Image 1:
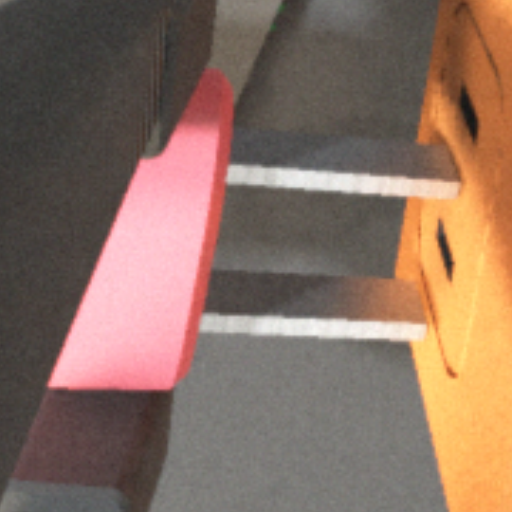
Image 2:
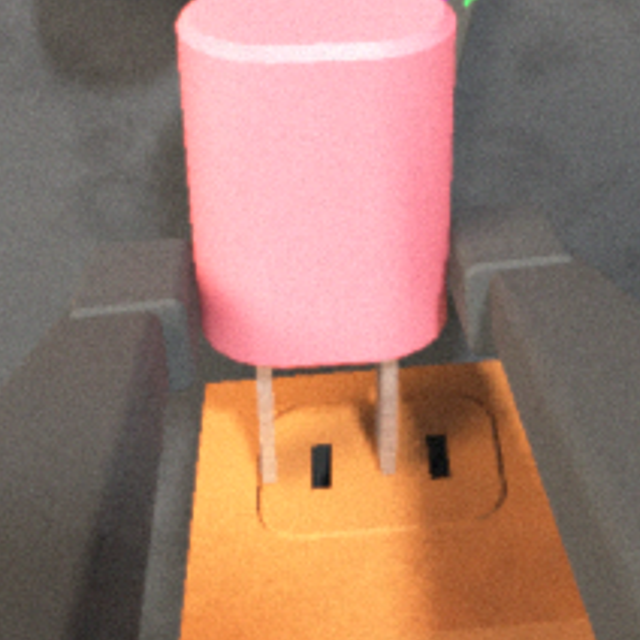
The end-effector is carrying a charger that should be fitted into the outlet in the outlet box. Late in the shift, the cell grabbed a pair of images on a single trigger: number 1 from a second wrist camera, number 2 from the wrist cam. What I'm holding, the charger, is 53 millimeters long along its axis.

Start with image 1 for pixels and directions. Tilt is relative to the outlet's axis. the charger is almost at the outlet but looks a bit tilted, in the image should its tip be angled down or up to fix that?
its tip should be angled up.
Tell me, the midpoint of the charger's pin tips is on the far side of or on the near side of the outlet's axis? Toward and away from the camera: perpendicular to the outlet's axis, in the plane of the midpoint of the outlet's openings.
Far side
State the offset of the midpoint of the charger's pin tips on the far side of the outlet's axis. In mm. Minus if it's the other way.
3
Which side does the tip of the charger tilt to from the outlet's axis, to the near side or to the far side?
Far side
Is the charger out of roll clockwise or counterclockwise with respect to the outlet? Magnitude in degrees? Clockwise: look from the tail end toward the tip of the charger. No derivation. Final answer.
Counterclockwise, 3°
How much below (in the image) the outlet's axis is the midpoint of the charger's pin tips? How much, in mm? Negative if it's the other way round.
5
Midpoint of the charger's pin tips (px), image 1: (439, 241)
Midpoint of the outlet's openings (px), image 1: (456, 181)
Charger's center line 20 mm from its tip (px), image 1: (192, 225)
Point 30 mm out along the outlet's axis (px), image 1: (69, 175)
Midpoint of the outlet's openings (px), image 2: (380, 461)
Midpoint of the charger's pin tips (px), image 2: (327, 461)
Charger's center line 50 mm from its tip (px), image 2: (318, 40)
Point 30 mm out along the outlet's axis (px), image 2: (360, 229)
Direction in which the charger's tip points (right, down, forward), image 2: [-0.02, 0.86, 0.51]
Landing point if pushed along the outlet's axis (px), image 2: (328, 465)
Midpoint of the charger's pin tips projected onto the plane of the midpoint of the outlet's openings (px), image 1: (446, 241)
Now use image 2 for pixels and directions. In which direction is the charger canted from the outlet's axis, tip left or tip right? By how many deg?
Left, 4°
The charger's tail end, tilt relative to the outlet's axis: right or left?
Right
